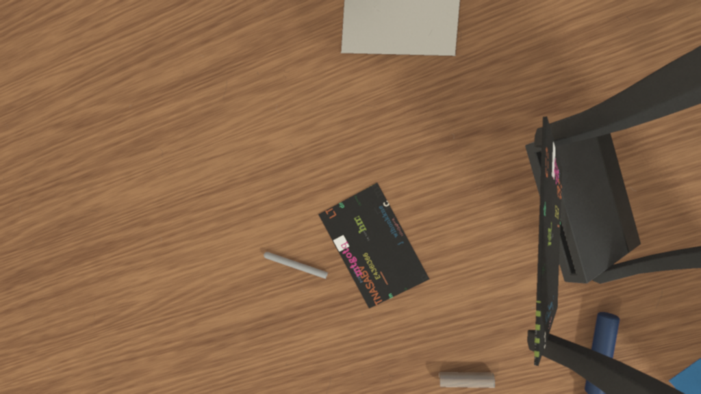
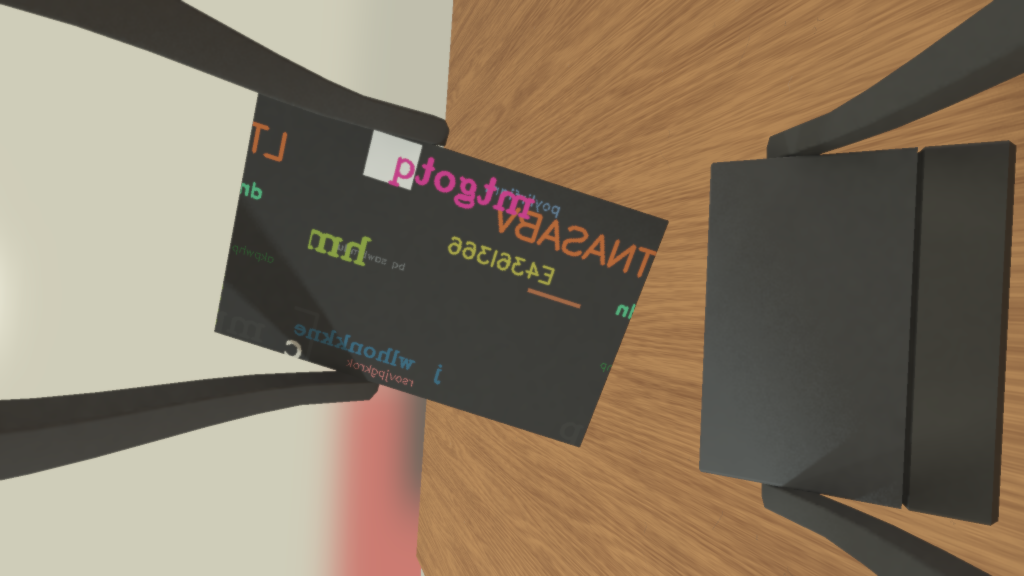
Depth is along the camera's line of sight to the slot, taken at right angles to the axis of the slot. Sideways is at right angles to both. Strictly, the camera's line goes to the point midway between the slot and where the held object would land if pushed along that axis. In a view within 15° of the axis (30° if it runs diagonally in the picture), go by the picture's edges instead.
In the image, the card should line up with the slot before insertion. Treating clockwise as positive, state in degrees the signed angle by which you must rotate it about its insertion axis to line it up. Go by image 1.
-11°

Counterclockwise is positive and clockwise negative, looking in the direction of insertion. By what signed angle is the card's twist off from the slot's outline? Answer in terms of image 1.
-11°

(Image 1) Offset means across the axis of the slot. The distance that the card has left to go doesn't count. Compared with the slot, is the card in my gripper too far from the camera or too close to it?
It's too close to the camera.

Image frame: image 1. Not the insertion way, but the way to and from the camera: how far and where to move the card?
6.7 mm farther from the camera

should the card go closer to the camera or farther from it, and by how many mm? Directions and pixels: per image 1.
farther from the camera, 6.7 mm

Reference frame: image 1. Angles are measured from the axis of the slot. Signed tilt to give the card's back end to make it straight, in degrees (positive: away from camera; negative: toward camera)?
+36°

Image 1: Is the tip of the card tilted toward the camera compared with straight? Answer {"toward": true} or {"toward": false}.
{"toward": false}

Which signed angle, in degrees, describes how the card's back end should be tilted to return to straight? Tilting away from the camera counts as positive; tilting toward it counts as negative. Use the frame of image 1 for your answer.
+36°

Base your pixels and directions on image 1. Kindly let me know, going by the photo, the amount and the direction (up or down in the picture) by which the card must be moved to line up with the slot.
Up, 9.0 mm

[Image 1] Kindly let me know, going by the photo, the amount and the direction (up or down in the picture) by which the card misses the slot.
Down, 9.0 mm

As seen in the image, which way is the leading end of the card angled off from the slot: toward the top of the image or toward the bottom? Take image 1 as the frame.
bottom

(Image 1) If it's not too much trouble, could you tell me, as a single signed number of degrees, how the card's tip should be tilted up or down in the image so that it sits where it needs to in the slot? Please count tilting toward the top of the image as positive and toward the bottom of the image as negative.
+2°
